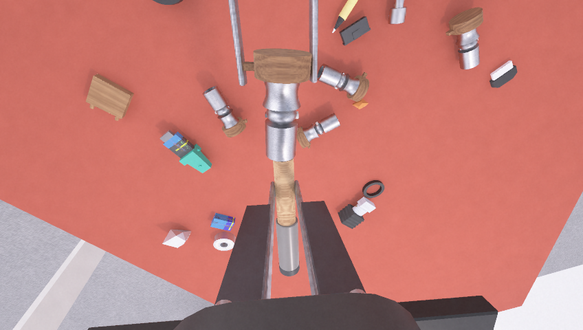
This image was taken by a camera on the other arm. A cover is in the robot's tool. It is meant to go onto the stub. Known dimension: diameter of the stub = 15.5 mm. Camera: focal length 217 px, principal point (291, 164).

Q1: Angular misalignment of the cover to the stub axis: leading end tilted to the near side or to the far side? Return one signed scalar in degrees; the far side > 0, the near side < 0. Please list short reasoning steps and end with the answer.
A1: If it were straight, the cover would be seen about 69° from end-on
It's seen about 59° from end-on
Its tail end leans 69 - 59 = 10° to the near side, so its leading end points to the far side
Answer: 10
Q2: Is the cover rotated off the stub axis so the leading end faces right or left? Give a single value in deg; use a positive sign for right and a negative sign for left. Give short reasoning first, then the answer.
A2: Leading end at (280, 153)
50 mm back along its center line: (282, 81)
If it were straight, that would be at (276, 78)
The difference has a component of 5.9 px right
At about 1.65 px/mm, that's 5.9 / 1.65 = 3.6 mm
Its tail end leans asin(3.6 / 50) = 4° that way, so its leading end points left
Answer: -4
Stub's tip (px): (283, 157)
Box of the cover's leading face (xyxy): [265, 146, 295, 161]
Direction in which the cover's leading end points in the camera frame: [-0.05, 0.83, 0.56]
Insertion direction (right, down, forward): [0.04, 0.91, 0.41]
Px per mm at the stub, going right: 1.3
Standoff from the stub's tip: 5.2 mm
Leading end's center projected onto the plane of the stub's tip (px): (281, 160)
